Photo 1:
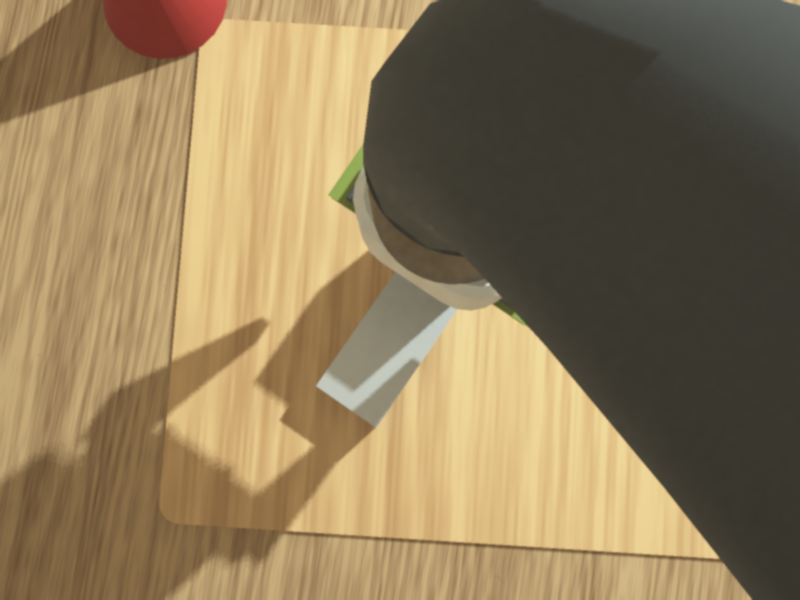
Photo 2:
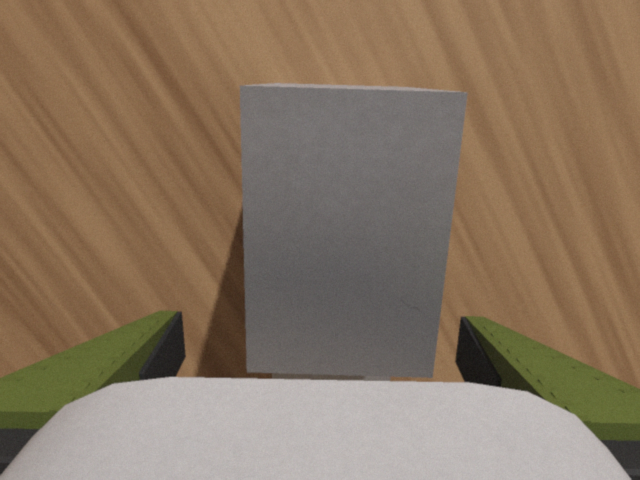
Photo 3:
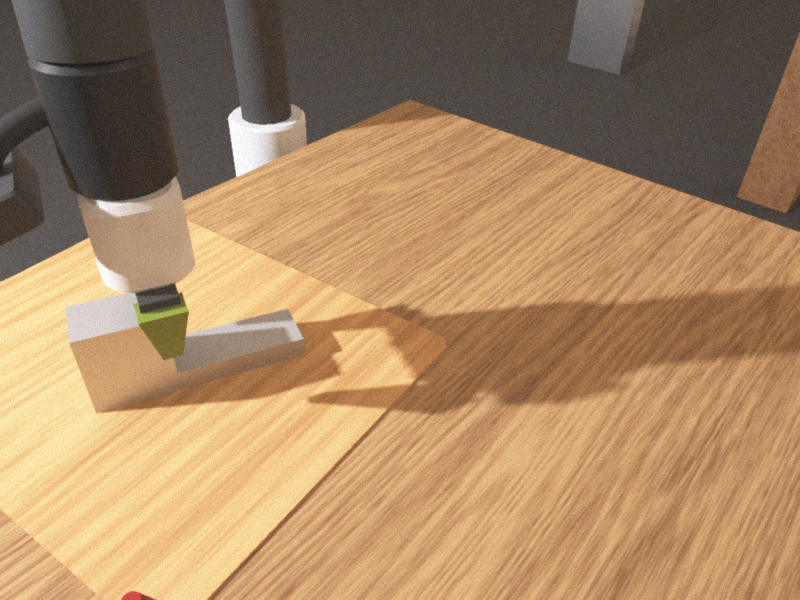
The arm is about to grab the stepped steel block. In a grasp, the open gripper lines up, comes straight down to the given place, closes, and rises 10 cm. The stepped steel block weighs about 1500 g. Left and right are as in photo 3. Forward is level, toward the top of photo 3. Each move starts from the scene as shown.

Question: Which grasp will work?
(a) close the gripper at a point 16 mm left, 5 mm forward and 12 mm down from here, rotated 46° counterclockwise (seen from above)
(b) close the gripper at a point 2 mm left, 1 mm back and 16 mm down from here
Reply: (b)

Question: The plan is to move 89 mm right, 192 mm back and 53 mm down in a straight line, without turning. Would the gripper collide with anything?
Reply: Yes.

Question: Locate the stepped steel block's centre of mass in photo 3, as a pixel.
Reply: [159, 348]

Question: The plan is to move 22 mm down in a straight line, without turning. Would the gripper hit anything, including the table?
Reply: No.

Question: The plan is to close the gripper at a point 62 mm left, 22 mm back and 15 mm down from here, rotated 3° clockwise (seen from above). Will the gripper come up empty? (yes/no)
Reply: yes

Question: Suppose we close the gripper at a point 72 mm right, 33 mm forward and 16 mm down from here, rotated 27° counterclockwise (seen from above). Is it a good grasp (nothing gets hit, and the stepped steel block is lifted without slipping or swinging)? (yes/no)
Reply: no

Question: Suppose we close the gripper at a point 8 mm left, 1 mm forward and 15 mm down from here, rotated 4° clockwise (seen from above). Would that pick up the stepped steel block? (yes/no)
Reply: yes

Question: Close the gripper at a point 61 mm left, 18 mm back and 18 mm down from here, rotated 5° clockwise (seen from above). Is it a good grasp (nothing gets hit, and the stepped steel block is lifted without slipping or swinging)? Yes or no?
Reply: No

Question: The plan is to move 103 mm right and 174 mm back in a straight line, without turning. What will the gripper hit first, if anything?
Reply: The stepped steel block

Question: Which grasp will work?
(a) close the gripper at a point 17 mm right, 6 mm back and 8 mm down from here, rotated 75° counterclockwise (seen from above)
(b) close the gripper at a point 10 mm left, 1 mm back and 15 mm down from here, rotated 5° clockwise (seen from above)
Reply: (b)
